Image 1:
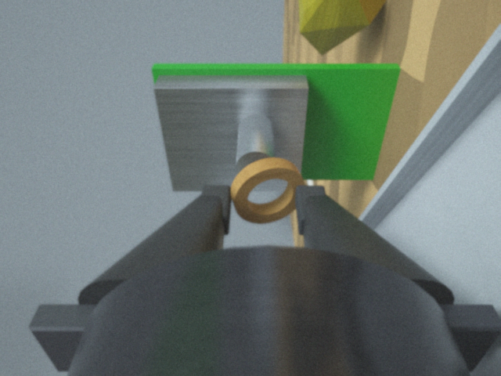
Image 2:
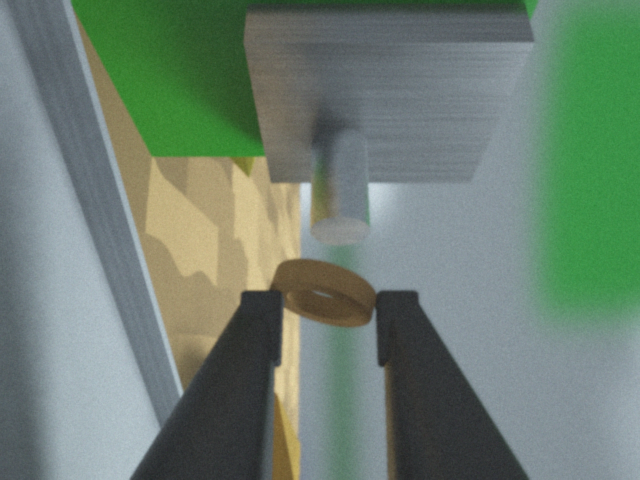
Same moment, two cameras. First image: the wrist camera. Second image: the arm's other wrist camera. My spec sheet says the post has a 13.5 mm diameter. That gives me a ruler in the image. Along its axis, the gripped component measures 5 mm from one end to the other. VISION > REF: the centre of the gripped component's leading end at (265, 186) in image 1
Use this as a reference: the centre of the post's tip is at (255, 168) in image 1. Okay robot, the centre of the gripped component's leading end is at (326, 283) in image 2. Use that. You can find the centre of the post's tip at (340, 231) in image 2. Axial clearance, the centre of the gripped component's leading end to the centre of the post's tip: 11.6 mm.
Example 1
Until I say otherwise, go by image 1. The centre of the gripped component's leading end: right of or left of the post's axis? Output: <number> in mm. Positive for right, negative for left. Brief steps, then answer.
Leading end at (265, 186), post at (255, 168)
Gap along the axis ≈ 11.6 mm
Pushed straight on, it lands at (265, 163)
Its miss has a component of 9.2 px right
Scale that way ≈ 3.0 px/mm
Offset = 9.2 / 3.0 = 3.1 mm
So: 3.1

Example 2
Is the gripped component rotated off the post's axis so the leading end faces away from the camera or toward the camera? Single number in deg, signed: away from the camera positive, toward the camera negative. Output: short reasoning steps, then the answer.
Leading end at (265, 186)
10 mm back along its center line: (275, 208)
If it were straight, that would be at (266, 208)
The difference has a component of 0.7 px away from the camera
At about 2.49 px/mm, that's 0.7 / 2.49 = 0.3 mm
Its back end leans asin(0.3 / 10) = 2° that way, so its leading end points toward the camera
So: -2

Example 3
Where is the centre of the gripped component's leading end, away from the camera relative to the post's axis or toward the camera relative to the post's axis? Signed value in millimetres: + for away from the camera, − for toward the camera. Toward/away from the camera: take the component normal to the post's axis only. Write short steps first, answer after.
Image 1: leading end at (265, 186), post at (255, 168)
Image 2: leading end at (326, 283), post at (340, 231)
Let g be the gap along the axis, d the offset away from image 1's camera, and s the offset to the right in image 1
s ≈ 3.1 mm
In image 1 it looks 5.7 mm out along the axis: 0.61 g + 0.79 d - 0.01 s = 5.7
In image 2 it looks 11.1 mm out along the axis: 0.89 g - 0.46 d - 0.01 s = 11.1
Solving: g = 11.6 mm, d = -1.7 mm
So: -1.7

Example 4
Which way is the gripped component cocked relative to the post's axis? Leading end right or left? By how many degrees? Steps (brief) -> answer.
Leading end at (265, 186)
10 mm back along its center line: (275, 208)
If it were straight, that would be at (266, 208)
The difference has a component of 9.2 px right
At about 3.44 px/mm, that's 9.2 / 3.44 = 2.7 mm
Its back end leans asin(2.7 / 10) = 16° that way, so its leading end points left
So: Left, 16 degrees
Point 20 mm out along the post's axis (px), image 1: (255, 209)
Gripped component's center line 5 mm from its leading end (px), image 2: (319, 304)
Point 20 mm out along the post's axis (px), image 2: (341, 318)
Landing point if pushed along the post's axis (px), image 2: (326, 235)

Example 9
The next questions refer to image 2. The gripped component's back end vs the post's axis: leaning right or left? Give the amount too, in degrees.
Left, 16 degrees

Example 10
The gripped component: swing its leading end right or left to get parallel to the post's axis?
Left

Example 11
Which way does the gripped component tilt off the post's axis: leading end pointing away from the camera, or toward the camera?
Away

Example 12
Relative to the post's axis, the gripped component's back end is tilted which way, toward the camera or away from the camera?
Toward
